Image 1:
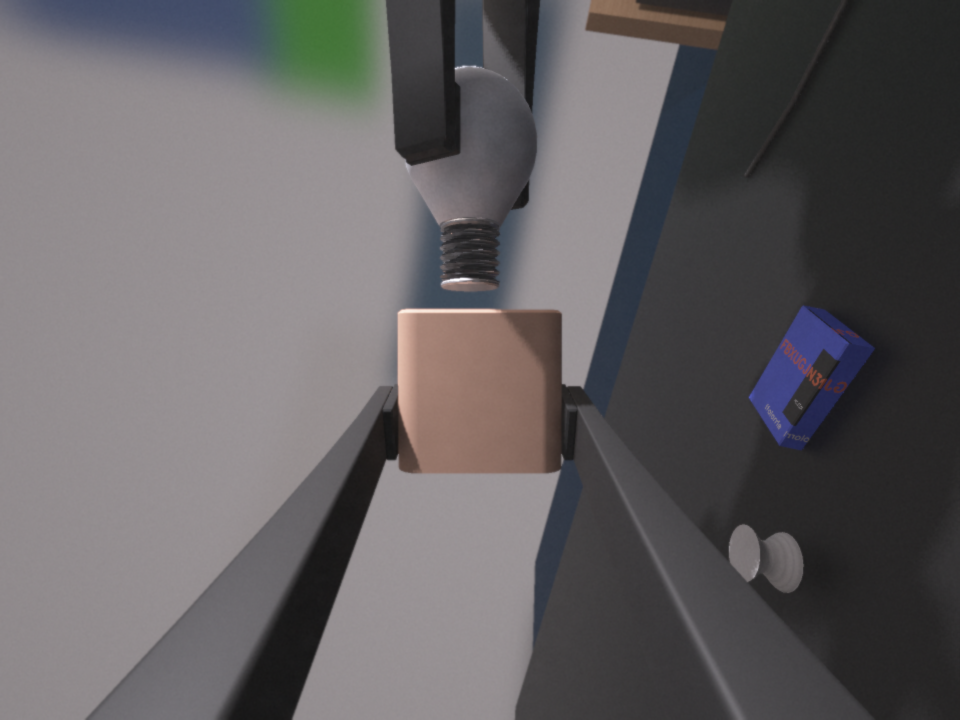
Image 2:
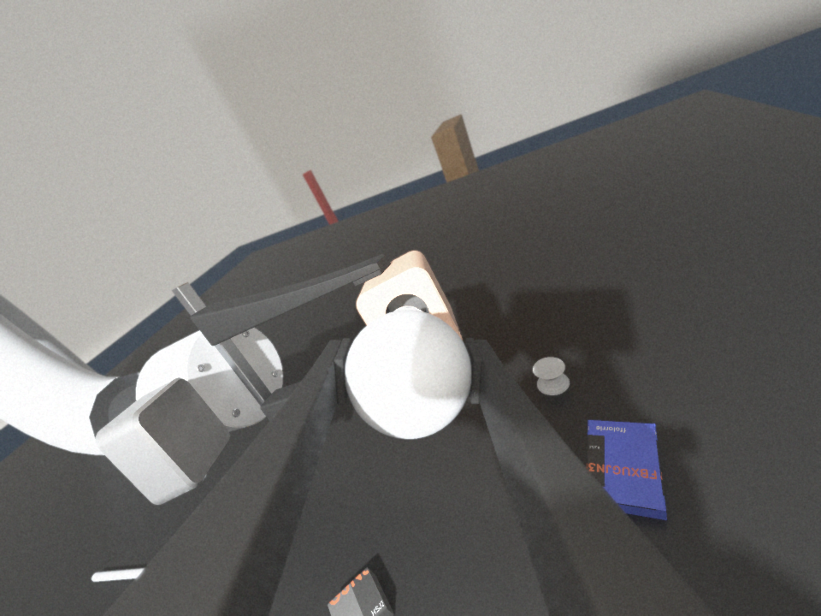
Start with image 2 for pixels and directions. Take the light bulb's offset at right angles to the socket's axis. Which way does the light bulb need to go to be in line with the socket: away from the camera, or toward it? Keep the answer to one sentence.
It needs to go toward the camera.
